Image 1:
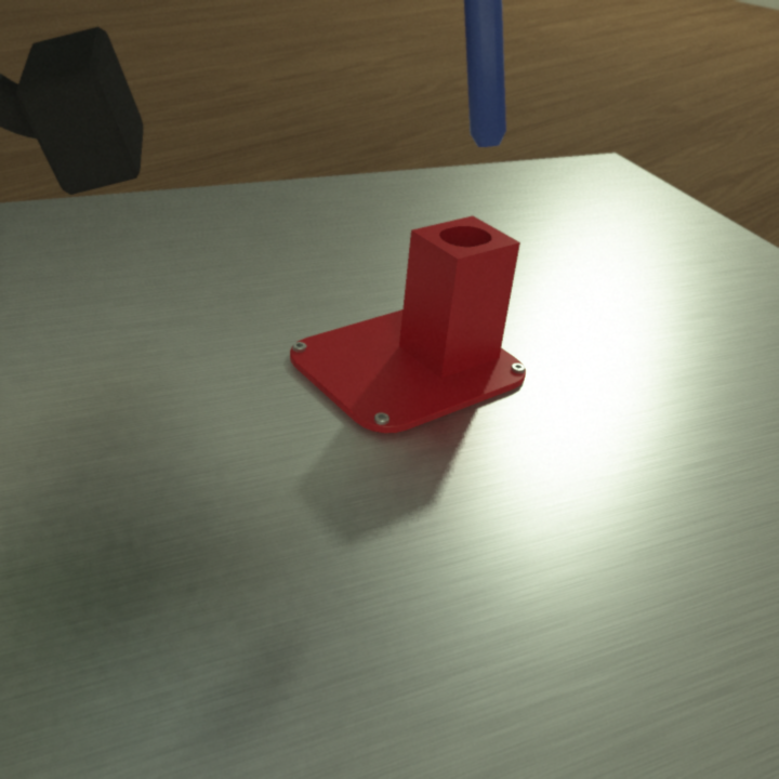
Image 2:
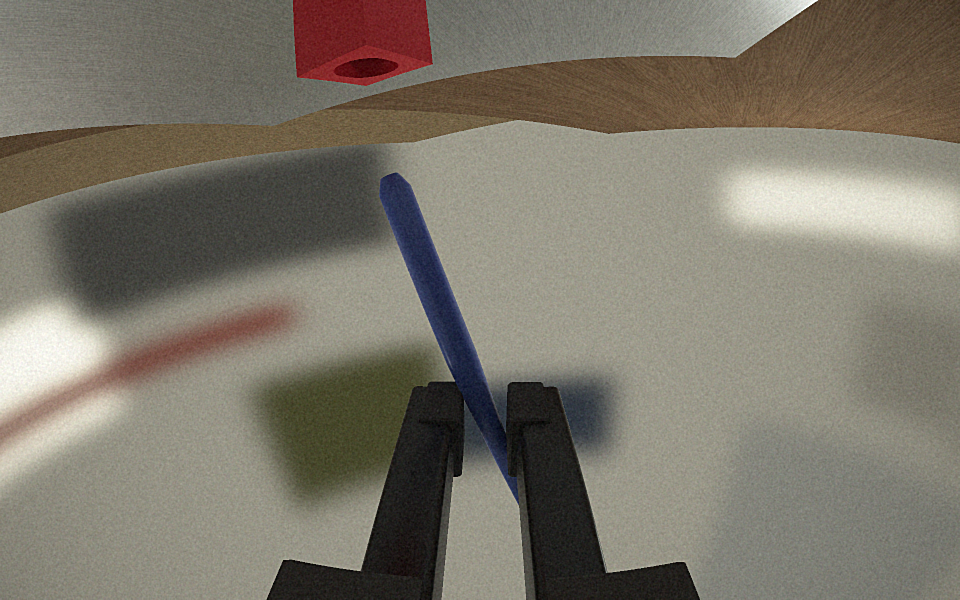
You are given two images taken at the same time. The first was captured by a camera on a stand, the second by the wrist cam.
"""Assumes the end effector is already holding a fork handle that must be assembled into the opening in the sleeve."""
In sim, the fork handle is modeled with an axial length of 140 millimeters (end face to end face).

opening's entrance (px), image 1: (465, 236)
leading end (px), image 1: (488, 145)
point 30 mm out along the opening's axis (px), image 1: (478, 144)
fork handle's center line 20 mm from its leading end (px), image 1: (485, 76)
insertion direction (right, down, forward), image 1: [-0.08, 0.83, 0.56]
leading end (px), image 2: (390, 176)
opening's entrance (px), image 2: (366, 68)
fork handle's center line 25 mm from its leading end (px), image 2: (424, 265)
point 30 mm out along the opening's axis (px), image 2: (379, 181)
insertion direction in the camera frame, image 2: [-0.11, -0.95, -0.28]
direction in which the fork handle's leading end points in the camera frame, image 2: [-0.36, -0.92, -0.15]
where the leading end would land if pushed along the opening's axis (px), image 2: (377, 70)
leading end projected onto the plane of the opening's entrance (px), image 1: (475, 233)
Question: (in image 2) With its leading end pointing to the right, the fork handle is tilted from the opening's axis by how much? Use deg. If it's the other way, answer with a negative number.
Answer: -13
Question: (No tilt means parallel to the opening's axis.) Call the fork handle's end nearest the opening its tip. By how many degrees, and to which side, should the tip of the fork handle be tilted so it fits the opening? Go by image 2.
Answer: 13° to the right
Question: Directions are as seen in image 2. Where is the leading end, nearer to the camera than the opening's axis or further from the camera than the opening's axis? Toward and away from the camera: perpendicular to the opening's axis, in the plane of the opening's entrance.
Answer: further
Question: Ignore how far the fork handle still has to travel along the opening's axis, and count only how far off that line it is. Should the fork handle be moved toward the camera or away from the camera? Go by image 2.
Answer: toward the camera
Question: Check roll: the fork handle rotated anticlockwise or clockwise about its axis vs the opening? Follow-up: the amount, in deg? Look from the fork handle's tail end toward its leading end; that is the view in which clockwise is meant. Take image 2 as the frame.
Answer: 25° clockwise
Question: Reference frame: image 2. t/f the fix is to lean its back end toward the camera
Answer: false
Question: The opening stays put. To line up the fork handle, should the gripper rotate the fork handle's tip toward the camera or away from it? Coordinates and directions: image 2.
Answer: Rotate the tip 10° toward the camera.
